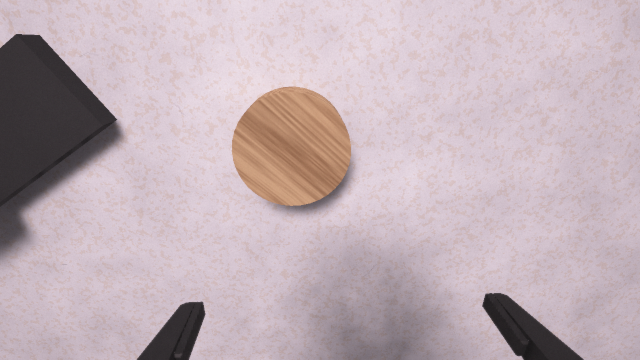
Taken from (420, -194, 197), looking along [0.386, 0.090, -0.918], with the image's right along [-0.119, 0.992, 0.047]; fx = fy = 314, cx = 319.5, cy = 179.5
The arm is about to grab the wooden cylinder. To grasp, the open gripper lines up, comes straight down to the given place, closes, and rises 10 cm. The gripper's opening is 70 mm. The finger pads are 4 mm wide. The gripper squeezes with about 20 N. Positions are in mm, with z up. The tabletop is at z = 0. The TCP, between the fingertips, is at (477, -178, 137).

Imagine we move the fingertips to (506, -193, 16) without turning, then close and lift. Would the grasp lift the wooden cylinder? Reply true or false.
false

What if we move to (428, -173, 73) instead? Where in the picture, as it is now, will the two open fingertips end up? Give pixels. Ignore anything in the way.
(265, 76) and (449, 76)

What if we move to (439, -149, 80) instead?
(326, 115) and (508, 115)

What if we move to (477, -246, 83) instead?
(60, 190) and (246, 188)
